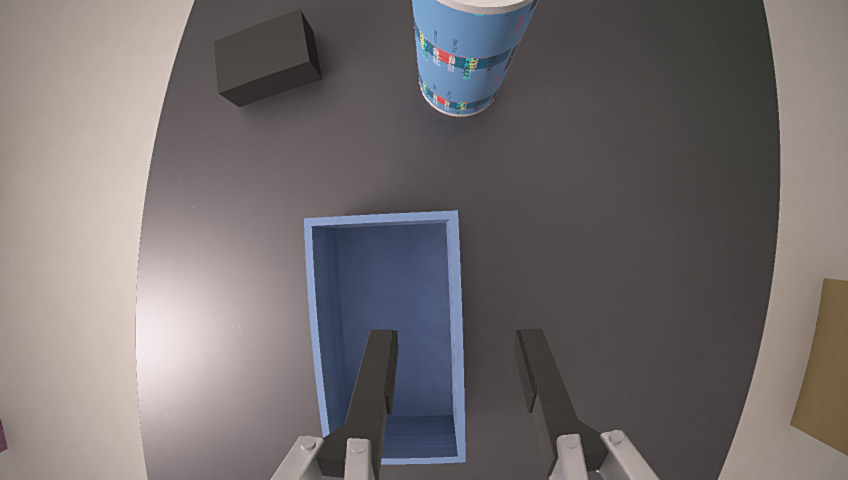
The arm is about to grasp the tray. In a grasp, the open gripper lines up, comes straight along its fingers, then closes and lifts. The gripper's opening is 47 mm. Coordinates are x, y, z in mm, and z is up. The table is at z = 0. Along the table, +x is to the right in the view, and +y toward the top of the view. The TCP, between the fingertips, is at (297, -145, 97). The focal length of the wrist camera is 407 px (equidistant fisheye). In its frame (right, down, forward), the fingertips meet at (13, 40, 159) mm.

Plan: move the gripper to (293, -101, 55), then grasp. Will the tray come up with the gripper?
Yes

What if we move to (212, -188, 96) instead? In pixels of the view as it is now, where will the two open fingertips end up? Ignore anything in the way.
(221, 417) and (314, 429)

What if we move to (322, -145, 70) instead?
(457, 325) and (554, 323)
